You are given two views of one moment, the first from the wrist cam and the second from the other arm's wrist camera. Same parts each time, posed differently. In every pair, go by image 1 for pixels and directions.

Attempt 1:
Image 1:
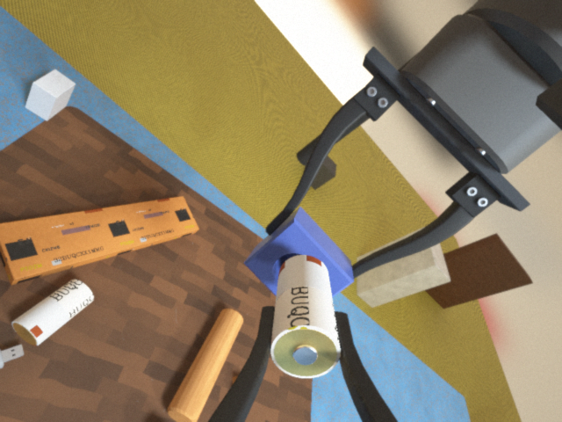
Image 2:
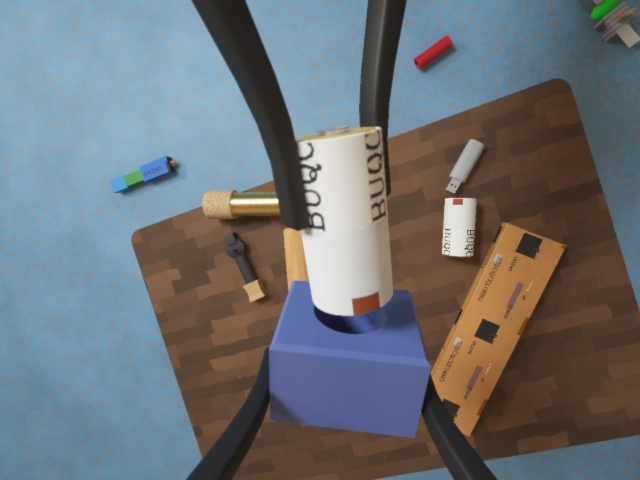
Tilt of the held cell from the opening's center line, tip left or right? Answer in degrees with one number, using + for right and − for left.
-8.1
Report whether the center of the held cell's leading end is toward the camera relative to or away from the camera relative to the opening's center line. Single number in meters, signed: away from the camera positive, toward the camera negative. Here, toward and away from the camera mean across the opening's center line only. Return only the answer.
-0.0066
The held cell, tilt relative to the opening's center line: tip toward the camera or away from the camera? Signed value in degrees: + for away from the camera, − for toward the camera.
-7.6
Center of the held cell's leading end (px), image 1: [303, 276]
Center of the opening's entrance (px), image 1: [294, 275]
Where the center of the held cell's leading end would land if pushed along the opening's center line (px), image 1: [305, 266]

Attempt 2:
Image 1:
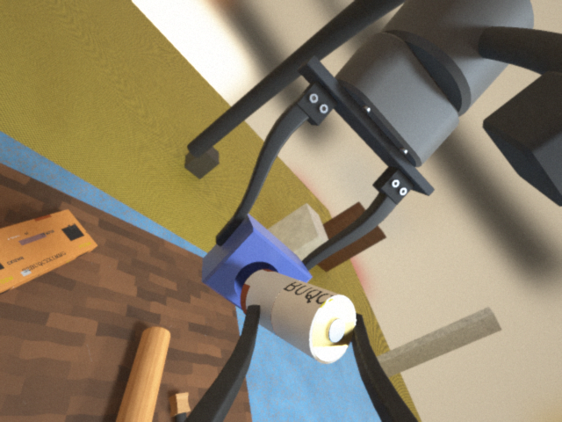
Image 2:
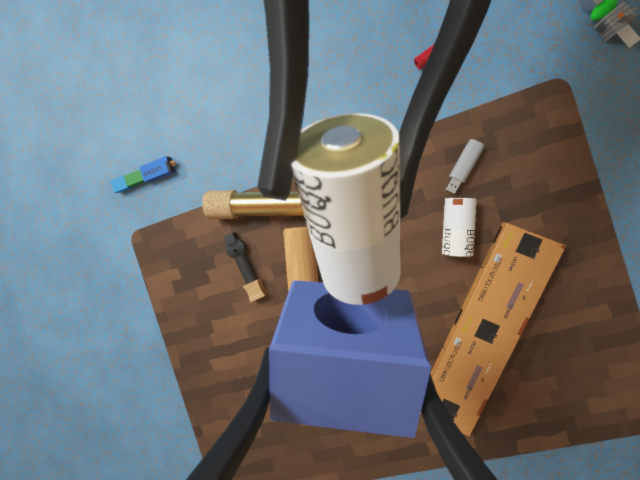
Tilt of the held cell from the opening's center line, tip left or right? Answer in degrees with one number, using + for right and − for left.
-26.2
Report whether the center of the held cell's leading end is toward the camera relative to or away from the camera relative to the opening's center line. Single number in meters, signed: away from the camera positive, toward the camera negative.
-0.0026
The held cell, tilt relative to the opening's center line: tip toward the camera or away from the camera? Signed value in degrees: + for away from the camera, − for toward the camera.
+3.5
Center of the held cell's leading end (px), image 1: [261, 294]
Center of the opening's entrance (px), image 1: [257, 282]
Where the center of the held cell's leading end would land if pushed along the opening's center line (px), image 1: [256, 279]

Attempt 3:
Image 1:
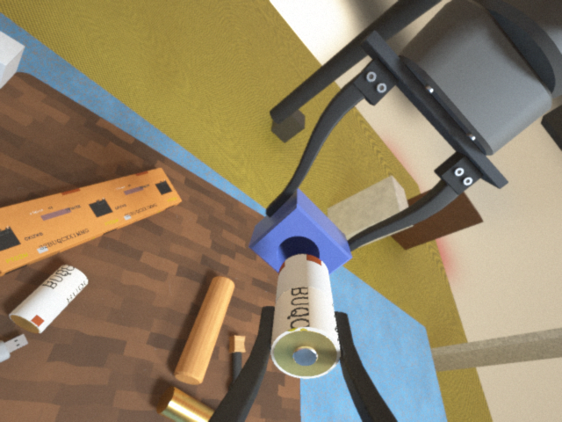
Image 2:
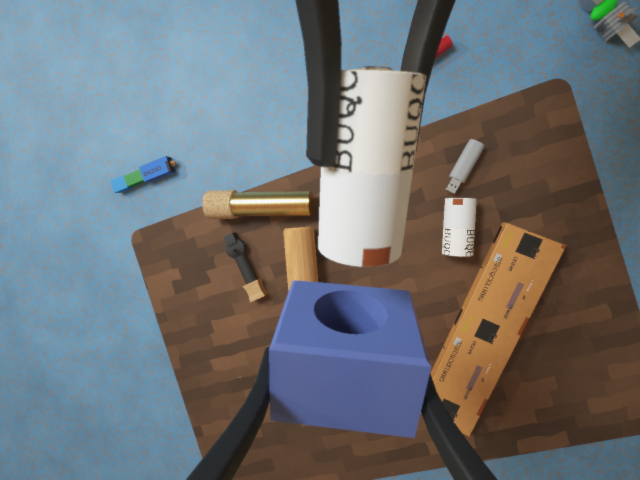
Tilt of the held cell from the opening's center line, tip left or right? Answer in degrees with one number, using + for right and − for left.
0.0
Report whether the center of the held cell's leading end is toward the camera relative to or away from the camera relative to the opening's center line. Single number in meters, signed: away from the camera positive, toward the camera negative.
-0.0036
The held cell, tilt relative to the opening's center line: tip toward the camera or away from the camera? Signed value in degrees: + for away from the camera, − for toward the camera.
-1.2
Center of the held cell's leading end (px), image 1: [303, 275]
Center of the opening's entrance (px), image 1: [298, 255]
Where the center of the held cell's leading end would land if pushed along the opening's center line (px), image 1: [302, 250]

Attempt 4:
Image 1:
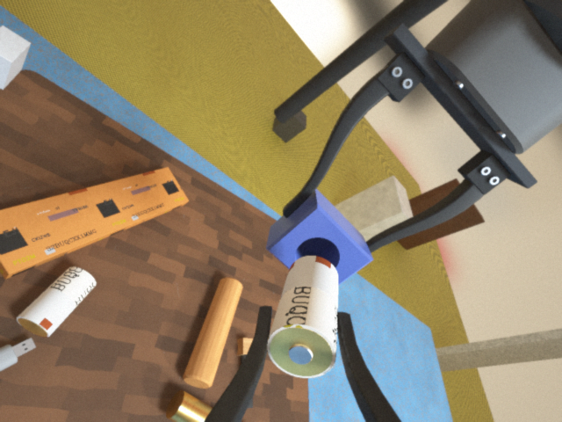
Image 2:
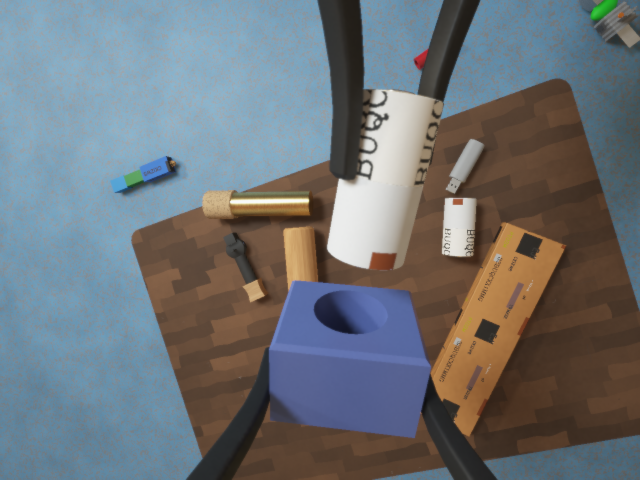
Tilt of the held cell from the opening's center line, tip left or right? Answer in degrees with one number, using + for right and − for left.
+7.6
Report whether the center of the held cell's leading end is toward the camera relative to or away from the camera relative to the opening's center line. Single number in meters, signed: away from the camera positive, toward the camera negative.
-0.0013
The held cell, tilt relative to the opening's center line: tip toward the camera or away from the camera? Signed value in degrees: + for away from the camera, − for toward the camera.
+1.3
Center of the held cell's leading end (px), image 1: [312, 277]
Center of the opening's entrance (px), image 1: [317, 257]
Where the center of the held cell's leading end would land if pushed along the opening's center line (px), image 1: [311, 255]

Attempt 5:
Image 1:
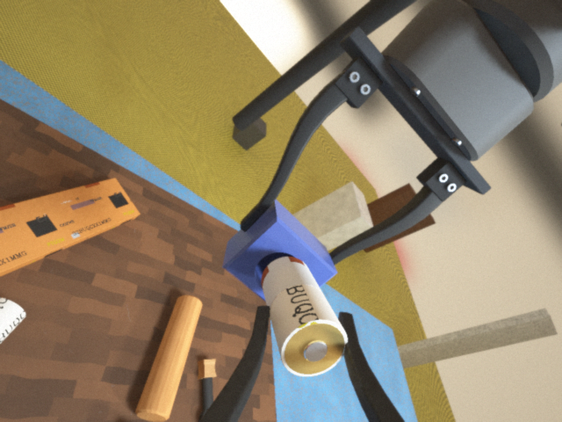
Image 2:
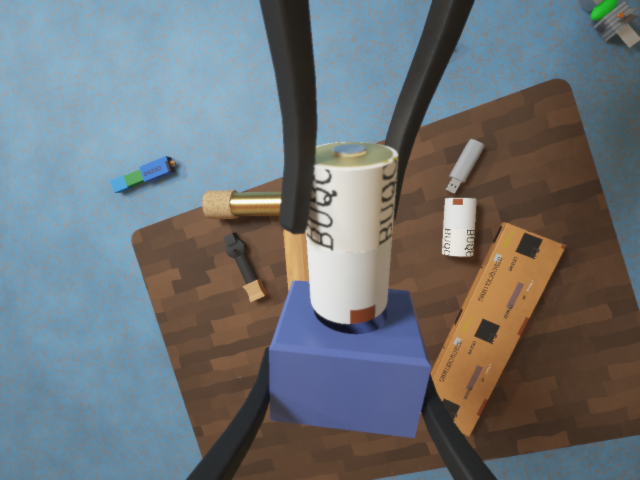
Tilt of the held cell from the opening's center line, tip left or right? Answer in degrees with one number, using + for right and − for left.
-7.9
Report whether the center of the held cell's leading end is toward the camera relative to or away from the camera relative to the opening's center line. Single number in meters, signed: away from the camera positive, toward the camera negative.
-0.0010
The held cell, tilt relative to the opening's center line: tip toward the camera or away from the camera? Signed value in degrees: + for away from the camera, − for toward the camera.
+0.6
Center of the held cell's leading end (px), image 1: [285, 278]
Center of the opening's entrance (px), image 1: [278, 273]
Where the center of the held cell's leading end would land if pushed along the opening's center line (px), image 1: [284, 271]

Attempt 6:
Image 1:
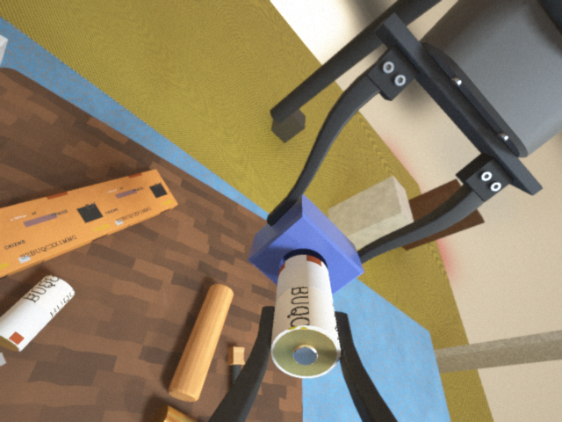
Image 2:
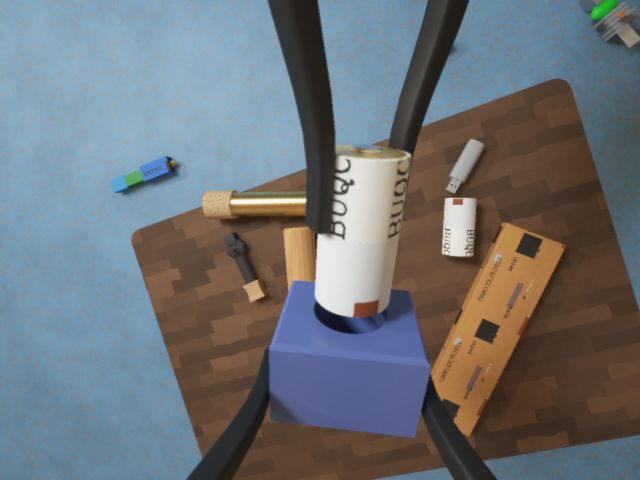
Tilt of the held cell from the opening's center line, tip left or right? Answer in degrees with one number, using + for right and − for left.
0.0
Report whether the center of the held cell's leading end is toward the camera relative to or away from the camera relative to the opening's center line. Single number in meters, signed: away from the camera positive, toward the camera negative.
0.0000
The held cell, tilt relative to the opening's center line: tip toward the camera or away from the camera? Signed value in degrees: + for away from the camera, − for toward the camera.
0.0
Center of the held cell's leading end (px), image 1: [303, 276]
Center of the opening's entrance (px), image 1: [303, 269]
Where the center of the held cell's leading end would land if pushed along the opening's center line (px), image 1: [303, 269]
